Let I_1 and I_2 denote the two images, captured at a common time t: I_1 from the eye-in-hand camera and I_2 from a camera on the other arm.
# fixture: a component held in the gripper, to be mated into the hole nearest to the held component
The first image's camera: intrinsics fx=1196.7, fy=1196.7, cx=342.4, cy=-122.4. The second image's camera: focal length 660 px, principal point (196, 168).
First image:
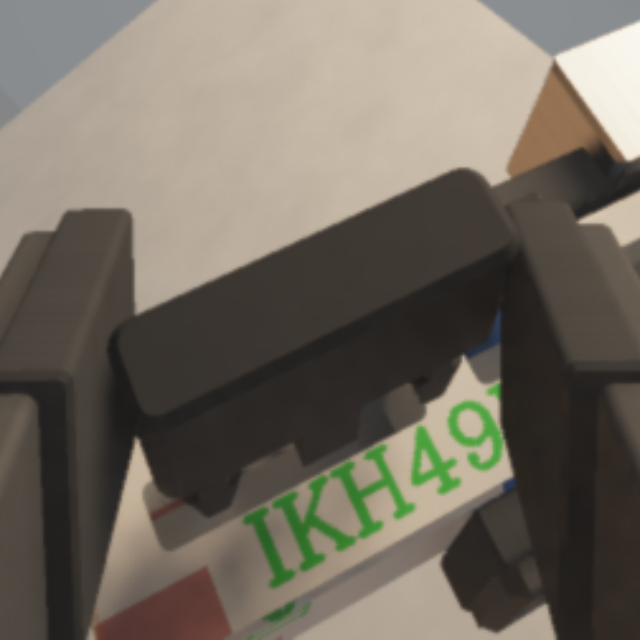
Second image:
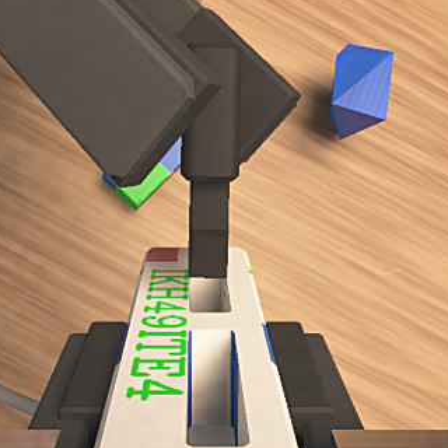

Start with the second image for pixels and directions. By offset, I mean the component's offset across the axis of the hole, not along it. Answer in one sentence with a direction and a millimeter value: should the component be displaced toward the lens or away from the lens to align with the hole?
It should be displaced 2.9 mm away from the lens.
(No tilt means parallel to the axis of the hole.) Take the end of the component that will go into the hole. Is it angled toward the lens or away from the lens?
Toward the lens
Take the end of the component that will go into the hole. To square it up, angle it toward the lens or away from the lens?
Away from the lens
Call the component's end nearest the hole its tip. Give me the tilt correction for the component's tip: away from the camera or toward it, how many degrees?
Away from the camera, 5°
